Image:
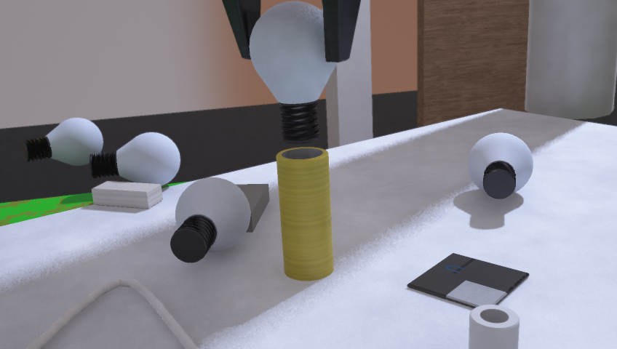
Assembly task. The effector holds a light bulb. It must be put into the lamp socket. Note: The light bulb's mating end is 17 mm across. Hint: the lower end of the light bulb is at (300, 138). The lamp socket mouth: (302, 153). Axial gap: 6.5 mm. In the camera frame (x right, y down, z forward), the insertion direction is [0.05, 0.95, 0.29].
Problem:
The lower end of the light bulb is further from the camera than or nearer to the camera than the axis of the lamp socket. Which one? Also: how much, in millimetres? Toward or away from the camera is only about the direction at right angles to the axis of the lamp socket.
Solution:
further, 0.1 mm
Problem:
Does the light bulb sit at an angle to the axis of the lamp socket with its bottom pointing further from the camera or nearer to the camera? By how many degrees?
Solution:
further, 1°
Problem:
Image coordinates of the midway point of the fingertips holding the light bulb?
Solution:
(293, 59)
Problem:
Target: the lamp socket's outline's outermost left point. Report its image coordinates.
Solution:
(281, 154)
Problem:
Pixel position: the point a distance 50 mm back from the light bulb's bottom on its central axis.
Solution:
(292, 18)
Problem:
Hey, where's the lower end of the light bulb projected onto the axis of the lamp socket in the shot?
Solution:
(301, 139)
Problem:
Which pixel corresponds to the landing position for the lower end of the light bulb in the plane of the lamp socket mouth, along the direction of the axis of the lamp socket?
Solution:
(301, 153)
